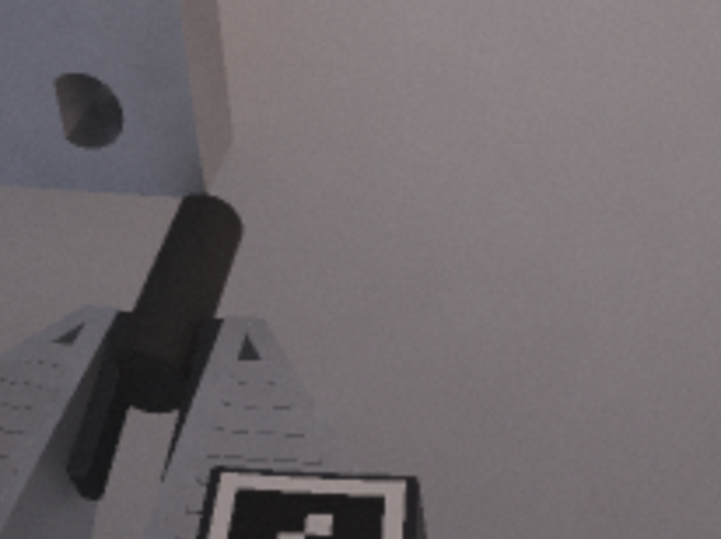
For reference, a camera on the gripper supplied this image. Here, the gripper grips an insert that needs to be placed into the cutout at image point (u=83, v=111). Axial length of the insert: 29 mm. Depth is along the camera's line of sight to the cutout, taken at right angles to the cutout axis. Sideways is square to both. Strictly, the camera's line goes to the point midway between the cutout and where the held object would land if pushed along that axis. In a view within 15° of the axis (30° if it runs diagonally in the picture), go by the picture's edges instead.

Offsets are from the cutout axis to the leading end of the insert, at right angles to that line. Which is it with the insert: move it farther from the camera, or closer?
Move it closer to the camera, 4.7 mm.
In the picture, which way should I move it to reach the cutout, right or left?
left
